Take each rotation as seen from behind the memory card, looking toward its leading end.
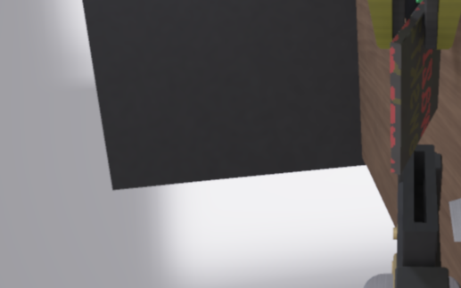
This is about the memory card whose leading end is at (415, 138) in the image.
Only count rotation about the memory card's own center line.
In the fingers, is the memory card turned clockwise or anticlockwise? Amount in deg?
Clockwise, 21 deg
